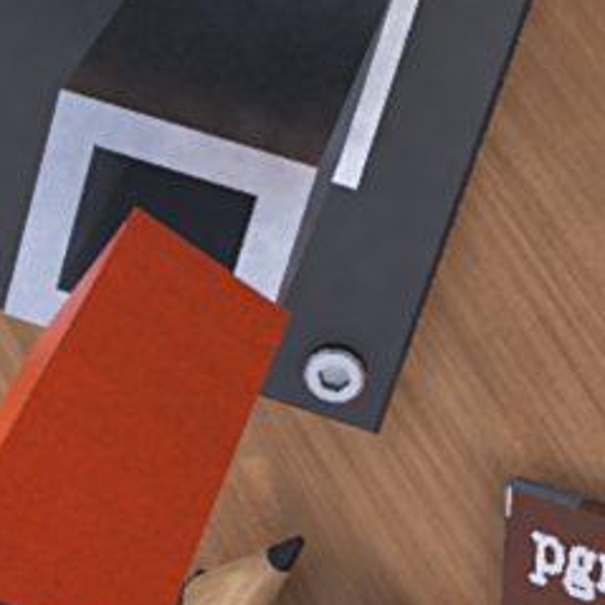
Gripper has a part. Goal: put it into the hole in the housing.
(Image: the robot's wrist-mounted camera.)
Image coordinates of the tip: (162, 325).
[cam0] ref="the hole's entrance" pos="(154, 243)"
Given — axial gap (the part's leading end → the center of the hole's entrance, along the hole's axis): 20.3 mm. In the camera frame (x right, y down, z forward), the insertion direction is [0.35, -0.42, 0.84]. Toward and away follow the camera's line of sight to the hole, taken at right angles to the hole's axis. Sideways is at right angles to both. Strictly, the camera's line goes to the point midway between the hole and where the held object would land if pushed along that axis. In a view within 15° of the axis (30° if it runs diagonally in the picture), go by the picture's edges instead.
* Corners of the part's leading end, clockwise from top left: (136, 206), (290, 313), (186, 439), (39, 336)
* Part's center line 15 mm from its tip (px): (106, 438)
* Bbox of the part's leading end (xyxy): [39, 206, 290, 439]
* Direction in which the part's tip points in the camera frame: [0.35, -0.42, 0.84]
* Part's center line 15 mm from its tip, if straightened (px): (106, 438)
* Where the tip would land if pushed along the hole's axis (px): (224, 198)
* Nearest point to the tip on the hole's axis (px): (85, 372)
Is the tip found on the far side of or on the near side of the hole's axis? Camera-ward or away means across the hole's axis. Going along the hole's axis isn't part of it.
Near side
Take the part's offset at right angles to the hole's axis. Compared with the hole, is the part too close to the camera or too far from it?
Too close
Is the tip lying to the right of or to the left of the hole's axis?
Right
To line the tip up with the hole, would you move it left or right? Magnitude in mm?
2.9 mm left
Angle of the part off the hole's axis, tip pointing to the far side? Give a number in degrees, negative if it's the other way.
0
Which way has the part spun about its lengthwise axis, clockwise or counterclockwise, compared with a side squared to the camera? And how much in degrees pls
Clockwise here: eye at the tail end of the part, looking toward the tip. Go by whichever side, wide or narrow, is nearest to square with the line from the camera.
10° clockwise
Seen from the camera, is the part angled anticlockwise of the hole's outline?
No
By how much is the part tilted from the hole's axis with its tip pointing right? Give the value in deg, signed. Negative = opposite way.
0
